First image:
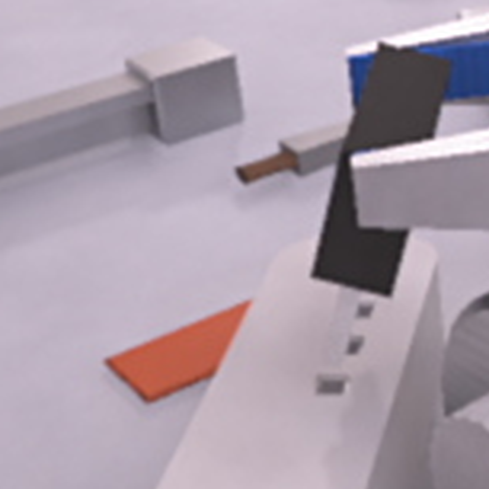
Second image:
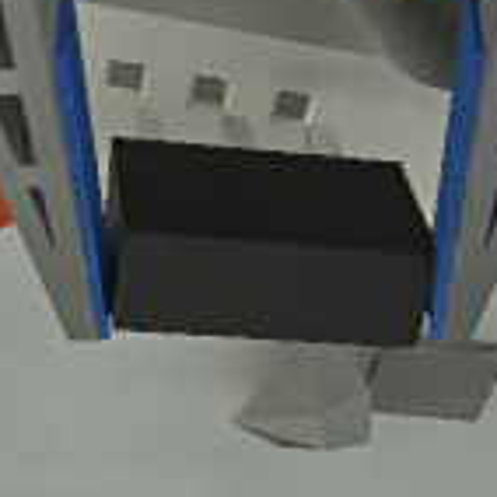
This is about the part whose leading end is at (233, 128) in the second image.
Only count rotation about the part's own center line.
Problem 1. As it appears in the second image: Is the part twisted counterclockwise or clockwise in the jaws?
Clockwise
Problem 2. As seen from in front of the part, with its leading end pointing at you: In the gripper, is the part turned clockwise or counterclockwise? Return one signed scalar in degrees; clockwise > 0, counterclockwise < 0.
-9
